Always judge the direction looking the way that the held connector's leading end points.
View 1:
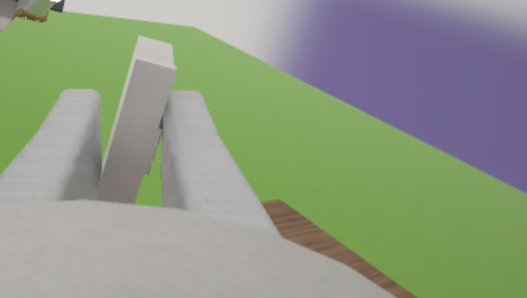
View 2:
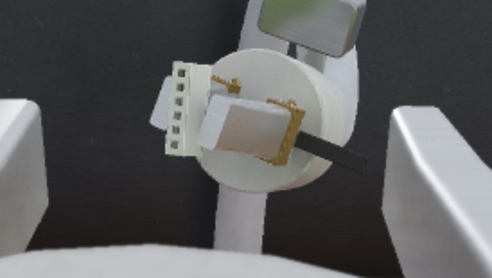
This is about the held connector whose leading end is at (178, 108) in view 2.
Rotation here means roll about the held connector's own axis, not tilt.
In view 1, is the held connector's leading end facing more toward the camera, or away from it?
Away
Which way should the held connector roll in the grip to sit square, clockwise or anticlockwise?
Anticlockwise
